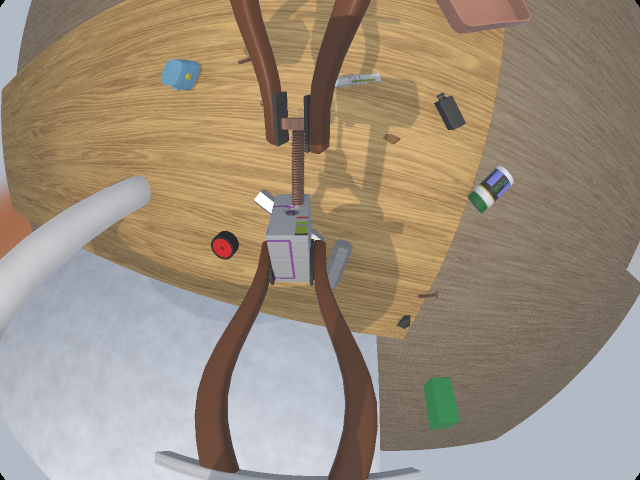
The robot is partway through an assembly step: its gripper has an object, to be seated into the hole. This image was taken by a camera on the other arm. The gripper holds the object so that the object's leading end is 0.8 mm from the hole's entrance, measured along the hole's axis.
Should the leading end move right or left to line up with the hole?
left
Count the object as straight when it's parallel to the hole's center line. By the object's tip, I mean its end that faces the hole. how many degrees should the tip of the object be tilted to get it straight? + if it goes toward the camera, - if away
-13°
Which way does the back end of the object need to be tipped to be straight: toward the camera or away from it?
The back end needs to be tipped toward the camera.
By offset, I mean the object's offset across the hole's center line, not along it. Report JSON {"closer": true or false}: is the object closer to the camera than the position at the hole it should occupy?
{"closer": false}
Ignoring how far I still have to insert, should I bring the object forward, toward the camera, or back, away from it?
I should bring it forward.
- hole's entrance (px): (292, 210)
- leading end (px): (297, 203)
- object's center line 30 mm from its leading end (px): (298, 140)
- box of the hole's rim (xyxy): [285, 206, 298, 214]
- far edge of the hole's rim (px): (292, 206)
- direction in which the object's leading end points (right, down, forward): [-0.04, 0.86, 0.51]
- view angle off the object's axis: 67°
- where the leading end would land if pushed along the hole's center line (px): (297, 205)
